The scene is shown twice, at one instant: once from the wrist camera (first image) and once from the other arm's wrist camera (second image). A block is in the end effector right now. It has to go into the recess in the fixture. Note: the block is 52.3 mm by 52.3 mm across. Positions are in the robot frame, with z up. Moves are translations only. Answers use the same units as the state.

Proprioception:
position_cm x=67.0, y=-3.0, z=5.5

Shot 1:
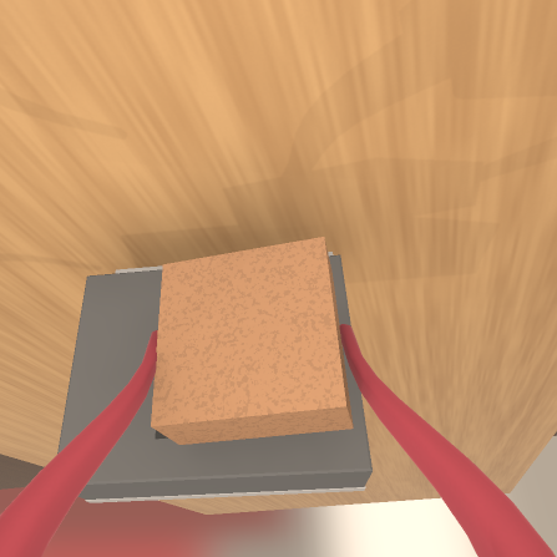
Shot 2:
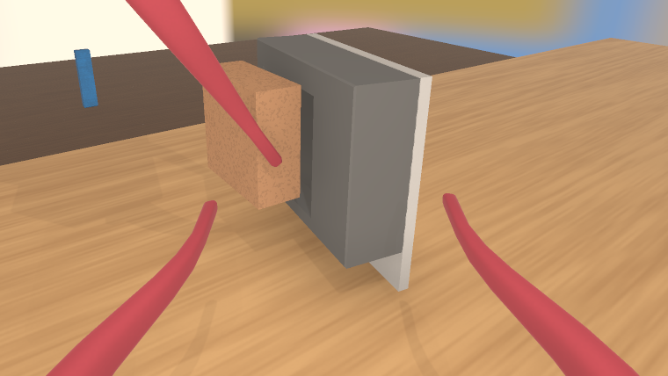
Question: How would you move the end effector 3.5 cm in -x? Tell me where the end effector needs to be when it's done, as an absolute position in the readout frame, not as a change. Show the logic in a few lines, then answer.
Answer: Now at x=67.0, y=-3.0, z=5.5
Move by x=-3.5, y=0.0, z=0.0
x: 67.0 - 3.5 = 63.5
y: -3.0 + 0.0 = -3.0
z: 5.5 + 0.0 = 5.5
Answer: x=63.5, y=-3.0, z=5.5
